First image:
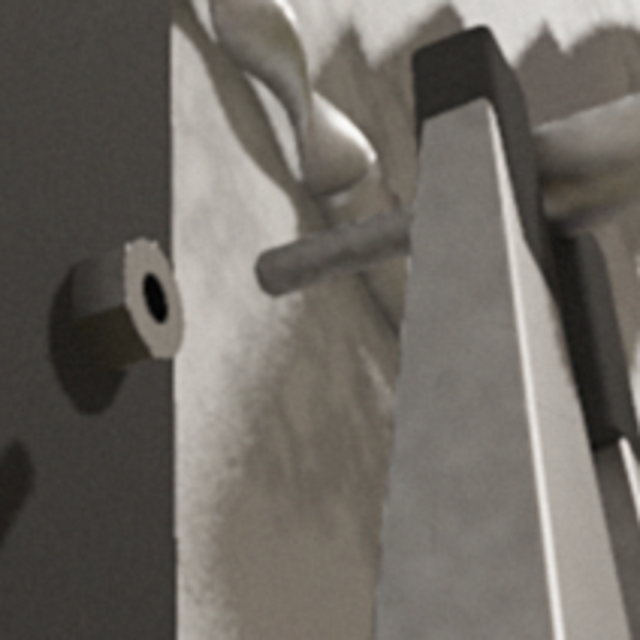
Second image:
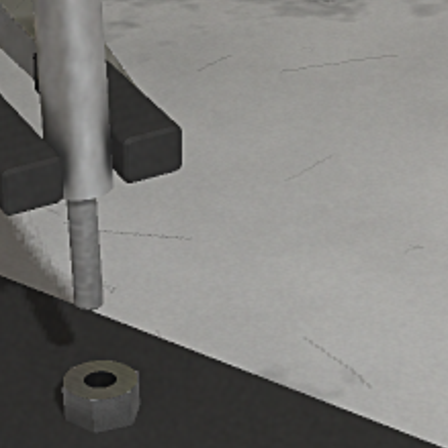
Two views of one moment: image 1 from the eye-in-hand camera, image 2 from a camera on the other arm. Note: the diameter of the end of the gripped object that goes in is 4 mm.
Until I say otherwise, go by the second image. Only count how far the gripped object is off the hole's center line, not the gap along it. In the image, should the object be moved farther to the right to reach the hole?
Yes

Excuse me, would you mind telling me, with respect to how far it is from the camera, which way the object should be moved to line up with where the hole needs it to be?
Nearer the camera

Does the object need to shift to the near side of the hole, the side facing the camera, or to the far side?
near

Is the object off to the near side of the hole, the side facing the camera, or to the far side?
far
